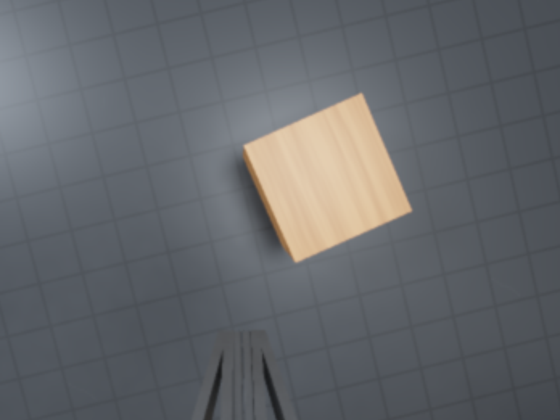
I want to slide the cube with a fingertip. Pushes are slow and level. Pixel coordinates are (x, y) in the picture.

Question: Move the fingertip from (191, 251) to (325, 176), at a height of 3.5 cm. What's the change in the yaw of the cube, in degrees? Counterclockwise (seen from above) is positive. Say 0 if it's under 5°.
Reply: 0

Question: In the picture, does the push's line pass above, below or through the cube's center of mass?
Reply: Through it

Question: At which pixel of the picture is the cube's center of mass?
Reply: (317, 180)
